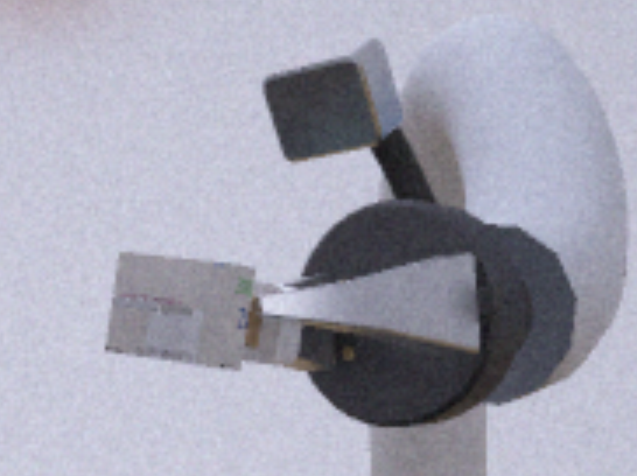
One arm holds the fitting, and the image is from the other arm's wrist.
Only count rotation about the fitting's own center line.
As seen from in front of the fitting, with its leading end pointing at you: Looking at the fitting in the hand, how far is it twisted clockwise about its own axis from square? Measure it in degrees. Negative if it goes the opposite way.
13

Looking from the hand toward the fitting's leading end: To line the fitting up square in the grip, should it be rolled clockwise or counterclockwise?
Clockwise

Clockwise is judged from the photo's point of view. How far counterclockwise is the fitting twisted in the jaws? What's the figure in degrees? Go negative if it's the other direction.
-13

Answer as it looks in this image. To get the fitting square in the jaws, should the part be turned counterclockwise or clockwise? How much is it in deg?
13 degrees counterclockwise

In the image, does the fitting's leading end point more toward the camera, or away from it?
Toward
